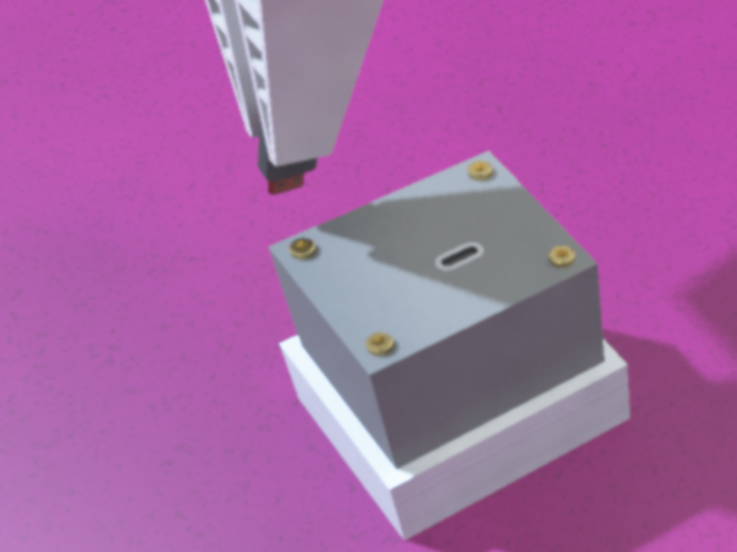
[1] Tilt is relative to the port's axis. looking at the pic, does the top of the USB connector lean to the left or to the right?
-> right
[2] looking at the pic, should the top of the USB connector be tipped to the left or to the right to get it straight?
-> left
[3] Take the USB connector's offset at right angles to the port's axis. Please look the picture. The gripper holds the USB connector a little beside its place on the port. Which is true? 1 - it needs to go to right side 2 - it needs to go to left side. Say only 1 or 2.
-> 1
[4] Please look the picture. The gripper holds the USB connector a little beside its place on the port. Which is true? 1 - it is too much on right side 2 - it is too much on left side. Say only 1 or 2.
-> 2
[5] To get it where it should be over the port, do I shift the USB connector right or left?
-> right
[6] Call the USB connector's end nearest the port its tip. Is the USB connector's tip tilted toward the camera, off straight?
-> No.
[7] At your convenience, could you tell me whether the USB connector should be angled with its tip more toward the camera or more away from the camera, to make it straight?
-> Toward
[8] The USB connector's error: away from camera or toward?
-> Away from the camera.
